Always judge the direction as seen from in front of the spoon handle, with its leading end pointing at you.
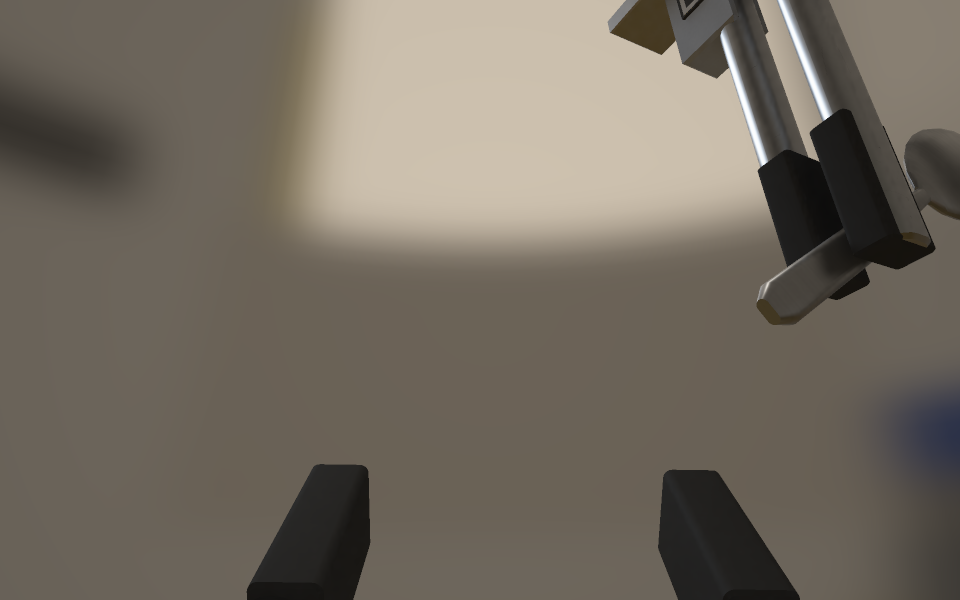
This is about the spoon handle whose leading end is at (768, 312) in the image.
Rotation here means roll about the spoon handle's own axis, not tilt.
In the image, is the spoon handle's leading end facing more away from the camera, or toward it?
toward
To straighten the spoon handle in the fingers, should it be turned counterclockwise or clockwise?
clockwise
